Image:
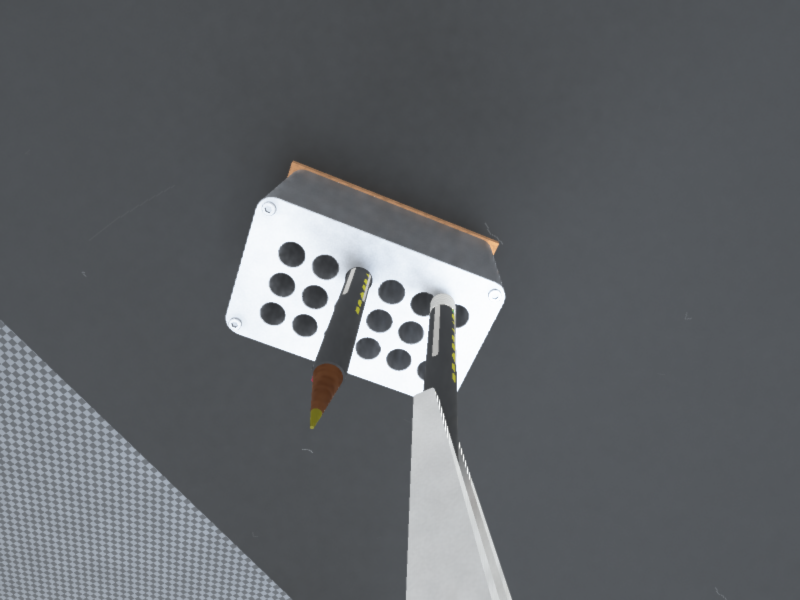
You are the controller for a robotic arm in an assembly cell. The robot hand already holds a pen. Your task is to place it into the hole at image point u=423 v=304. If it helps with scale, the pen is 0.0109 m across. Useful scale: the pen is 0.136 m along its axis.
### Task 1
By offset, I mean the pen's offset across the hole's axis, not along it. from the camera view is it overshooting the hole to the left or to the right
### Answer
to the right
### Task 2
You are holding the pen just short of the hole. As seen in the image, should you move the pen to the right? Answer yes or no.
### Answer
No
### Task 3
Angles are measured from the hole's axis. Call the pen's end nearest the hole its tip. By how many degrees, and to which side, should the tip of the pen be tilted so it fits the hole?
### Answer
2° to the left
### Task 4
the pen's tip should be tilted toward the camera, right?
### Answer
yes
